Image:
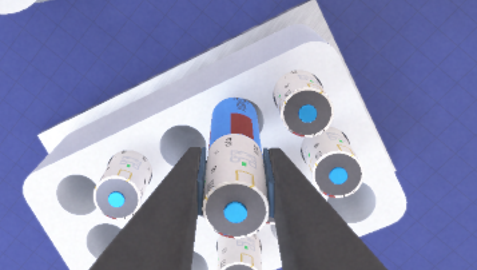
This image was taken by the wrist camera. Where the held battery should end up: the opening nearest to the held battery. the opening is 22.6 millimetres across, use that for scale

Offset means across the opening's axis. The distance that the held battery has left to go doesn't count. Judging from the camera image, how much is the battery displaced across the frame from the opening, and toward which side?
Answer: 2 mm toward the left
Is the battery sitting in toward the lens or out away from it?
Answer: in
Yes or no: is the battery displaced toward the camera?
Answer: Yes
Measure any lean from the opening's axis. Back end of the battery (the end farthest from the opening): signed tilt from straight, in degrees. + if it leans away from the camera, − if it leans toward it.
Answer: 3.7°
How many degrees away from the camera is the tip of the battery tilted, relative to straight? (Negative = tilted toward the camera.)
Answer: -3.7°
